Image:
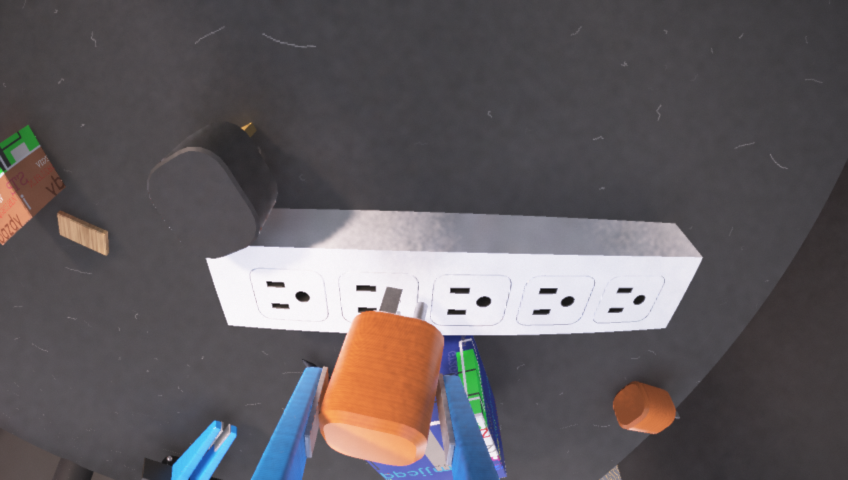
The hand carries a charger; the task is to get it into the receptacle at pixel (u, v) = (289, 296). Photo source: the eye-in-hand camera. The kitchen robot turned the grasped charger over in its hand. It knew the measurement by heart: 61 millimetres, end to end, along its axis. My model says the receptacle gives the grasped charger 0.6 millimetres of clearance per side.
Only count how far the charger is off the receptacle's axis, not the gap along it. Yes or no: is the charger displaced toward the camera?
Yes
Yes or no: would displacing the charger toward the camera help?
No
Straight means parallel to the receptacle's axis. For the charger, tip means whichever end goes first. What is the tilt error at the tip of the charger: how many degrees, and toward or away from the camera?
5° toward the camera
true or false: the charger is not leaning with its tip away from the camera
true
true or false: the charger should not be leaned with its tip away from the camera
false
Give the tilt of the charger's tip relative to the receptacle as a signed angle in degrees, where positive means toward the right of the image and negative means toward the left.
+10°
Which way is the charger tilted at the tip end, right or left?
Right
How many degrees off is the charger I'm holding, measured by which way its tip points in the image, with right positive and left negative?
10°
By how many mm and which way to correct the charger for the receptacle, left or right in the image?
47.7 mm left
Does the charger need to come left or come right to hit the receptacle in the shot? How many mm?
Left, 47.7 mm
